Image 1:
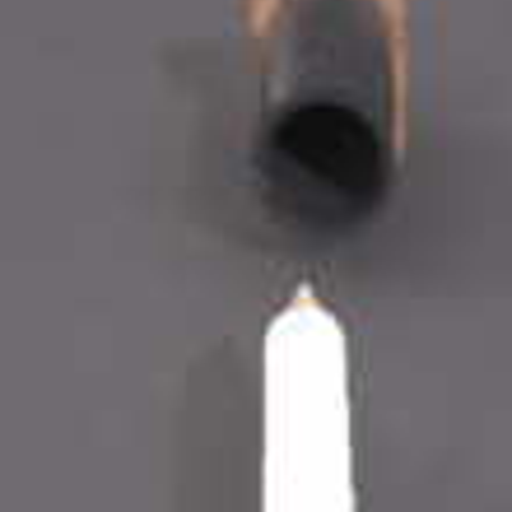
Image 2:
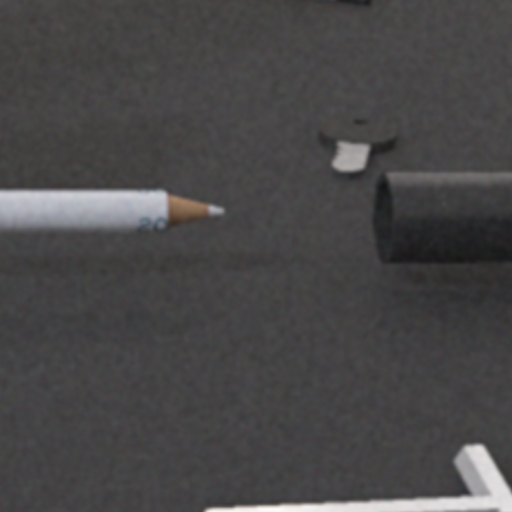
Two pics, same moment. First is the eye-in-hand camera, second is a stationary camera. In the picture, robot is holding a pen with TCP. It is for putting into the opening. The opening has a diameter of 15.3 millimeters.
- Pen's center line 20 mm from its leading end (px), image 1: (306, 386)
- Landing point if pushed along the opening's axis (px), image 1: (312, 159)
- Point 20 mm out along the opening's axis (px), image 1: (320, 244)
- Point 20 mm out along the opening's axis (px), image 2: (286, 218)
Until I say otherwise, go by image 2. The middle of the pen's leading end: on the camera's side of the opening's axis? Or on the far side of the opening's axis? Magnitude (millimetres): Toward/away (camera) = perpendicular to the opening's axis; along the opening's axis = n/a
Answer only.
1.0 mm to the far side
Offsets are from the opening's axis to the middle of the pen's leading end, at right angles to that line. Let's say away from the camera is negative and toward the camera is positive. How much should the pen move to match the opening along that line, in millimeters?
+1.0 mm
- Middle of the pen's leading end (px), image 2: (223, 211)
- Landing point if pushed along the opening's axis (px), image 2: (382, 211)
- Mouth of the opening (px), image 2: (383, 218)
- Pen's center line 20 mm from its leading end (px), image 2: (123, 211)
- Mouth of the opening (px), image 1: (324, 167)
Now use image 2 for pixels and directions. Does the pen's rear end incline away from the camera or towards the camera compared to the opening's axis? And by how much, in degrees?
3 degrees towards
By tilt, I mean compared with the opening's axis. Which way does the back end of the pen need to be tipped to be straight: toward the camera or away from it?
The back end needs to be tipped away from the camera.
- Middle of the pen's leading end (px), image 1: (304, 290)
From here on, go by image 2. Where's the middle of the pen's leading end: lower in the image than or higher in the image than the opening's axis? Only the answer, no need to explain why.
Higher
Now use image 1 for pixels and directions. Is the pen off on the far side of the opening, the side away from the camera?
No
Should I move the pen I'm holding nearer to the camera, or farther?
I should move it farther.
